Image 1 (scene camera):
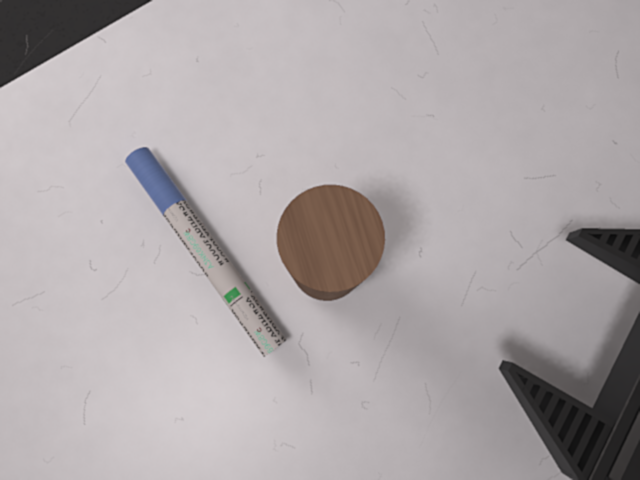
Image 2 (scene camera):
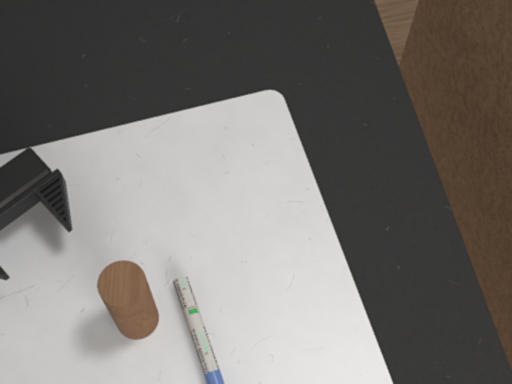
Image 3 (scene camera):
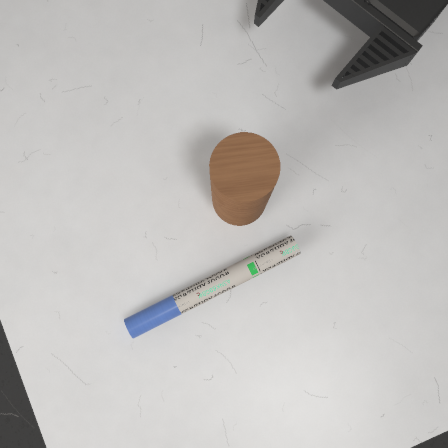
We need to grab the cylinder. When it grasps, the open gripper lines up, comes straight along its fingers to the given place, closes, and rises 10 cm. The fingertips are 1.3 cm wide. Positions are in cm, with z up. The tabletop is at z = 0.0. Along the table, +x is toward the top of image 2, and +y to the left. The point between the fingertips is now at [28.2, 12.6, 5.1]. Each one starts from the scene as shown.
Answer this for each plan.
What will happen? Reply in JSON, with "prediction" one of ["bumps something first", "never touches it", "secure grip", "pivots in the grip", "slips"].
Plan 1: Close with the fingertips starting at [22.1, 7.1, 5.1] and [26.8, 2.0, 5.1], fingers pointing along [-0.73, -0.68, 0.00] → {"prediction": "slips"}
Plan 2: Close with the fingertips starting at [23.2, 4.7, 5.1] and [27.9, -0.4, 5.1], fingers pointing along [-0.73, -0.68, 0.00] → {"prediction": "bumps something first"}
